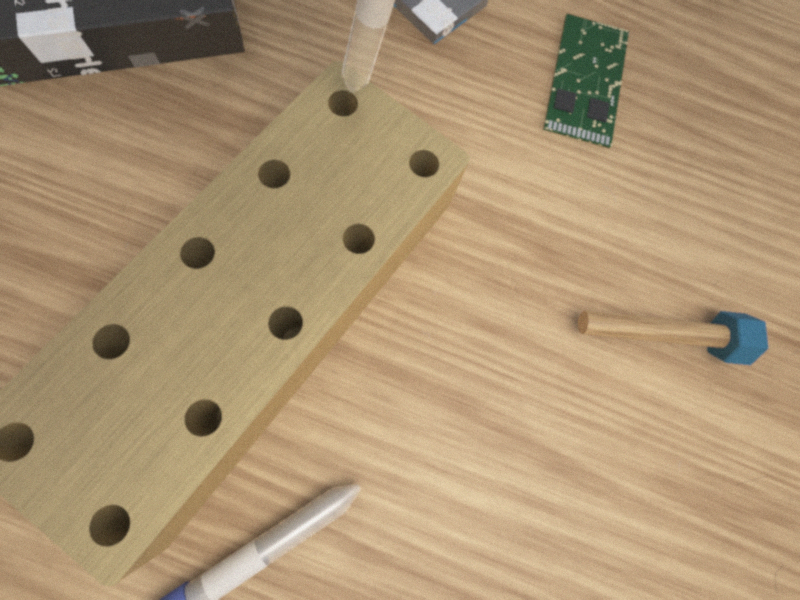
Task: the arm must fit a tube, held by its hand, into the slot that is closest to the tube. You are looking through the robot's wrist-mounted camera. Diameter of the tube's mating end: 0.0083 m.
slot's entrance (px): (343, 103)
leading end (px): (352, 89)
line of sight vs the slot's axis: 36°
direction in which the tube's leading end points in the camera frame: [-0.24, 0.14, 0.96]
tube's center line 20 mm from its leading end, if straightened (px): (351, 40)
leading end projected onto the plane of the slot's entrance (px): (352, 96)
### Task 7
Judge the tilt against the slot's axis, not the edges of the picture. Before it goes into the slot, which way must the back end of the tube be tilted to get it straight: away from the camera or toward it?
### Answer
The back end must be tilted 6° away from the camera.
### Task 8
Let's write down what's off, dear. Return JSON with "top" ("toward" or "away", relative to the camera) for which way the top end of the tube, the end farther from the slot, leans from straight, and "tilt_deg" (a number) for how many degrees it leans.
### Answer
{"top": "toward", "tilt_deg": 6}
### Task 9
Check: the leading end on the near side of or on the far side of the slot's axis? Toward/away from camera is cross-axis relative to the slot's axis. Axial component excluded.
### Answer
far side
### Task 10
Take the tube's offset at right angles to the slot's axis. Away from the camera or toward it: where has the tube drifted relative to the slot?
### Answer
Away from it
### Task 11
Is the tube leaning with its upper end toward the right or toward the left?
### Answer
Its upper end is leaning toward the right.
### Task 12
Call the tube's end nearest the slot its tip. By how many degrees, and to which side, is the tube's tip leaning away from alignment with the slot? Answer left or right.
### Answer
8 degrees, left
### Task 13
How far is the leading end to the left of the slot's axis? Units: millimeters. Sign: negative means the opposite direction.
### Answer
-2.9
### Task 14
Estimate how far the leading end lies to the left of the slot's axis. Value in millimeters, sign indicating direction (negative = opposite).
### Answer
-2.9
